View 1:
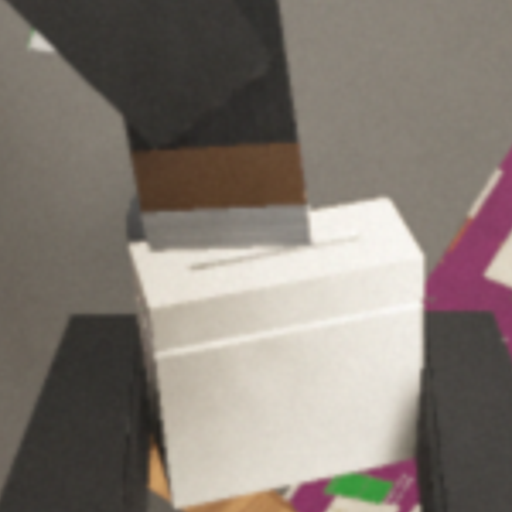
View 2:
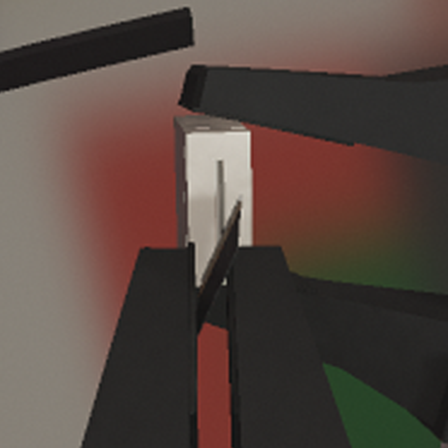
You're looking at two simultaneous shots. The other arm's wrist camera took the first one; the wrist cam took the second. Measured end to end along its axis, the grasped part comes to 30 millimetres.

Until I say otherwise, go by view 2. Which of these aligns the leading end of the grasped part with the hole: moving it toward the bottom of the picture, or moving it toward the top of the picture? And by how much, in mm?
Up, 4 mm
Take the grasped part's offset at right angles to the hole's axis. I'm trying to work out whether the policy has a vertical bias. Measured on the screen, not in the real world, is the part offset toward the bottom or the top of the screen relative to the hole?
Bottom
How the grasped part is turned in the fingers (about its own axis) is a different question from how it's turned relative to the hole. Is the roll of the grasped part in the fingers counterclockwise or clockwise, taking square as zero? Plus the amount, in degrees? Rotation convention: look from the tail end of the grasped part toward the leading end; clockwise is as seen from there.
Clockwise, 25 deg
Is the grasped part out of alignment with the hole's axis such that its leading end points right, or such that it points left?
Right
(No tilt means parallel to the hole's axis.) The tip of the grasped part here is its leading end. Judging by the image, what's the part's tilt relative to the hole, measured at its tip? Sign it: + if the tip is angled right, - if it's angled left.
9°
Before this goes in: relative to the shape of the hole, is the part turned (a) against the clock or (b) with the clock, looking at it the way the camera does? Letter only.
b
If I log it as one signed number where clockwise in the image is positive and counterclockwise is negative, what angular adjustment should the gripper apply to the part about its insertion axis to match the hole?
-24°
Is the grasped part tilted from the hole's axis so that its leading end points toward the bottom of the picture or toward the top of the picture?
Up
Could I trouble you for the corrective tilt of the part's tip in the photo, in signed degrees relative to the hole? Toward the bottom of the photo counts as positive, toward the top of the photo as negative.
+3°
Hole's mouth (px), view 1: [274, 250]
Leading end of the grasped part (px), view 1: [230, 248]
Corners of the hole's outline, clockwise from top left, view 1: [187, 263], [356, 232], [359, 238], [190, 269]
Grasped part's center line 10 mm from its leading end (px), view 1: [213, 146]
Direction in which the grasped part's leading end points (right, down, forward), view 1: [0.14, 0.86, 0.49]
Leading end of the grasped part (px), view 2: [221, 236]
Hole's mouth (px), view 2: [219, 210]
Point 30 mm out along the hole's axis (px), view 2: [247, 255]
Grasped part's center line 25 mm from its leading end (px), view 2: [215, 288]
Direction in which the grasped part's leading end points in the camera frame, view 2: [0.03, -0.31, 0.95]
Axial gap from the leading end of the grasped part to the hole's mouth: 1 mm
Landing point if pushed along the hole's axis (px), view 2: [220, 234]
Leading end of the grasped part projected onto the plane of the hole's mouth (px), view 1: [230, 259]
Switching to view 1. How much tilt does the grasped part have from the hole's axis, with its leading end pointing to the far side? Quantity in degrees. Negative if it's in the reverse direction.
-8
